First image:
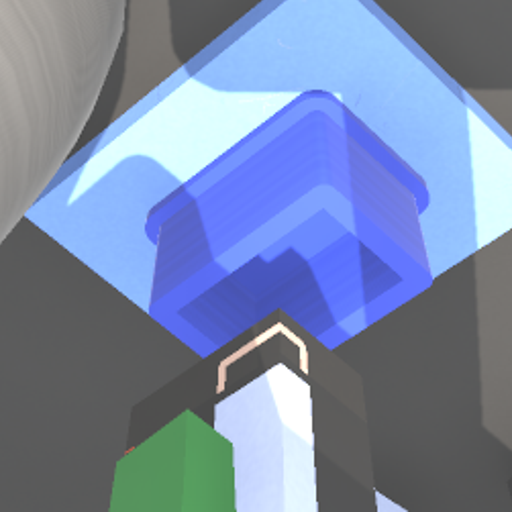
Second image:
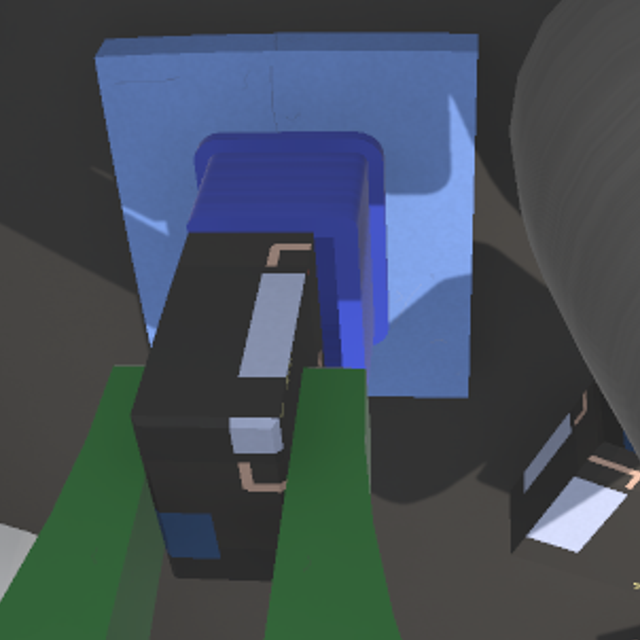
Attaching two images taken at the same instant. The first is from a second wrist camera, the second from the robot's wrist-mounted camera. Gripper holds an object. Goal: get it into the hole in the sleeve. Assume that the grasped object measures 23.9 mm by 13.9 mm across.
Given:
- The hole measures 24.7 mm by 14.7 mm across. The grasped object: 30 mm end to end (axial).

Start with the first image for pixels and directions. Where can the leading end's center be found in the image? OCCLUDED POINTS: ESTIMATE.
(244, 386)

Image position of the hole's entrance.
(287, 296)

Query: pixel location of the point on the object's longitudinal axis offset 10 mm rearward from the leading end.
(243, 466)

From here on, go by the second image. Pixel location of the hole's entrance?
(281, 317)

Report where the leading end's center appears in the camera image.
(261, 313)

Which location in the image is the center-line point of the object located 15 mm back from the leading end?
(242, 403)

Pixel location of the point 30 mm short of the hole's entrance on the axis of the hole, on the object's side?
(246, 498)

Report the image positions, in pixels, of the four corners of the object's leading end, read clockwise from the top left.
(196, 233), (308, 233), (322, 385), (221, 384)

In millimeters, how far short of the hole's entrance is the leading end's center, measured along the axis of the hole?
9 mm

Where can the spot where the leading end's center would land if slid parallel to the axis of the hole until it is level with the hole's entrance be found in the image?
(271, 268)

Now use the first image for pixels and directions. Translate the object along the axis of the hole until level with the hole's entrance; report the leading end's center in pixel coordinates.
(245, 328)

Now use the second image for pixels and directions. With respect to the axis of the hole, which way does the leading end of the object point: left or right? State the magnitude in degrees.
0.0°

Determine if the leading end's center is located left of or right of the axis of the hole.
left

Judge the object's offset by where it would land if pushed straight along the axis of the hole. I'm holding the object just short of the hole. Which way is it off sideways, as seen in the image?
Left.

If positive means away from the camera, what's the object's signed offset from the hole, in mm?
-7 mm
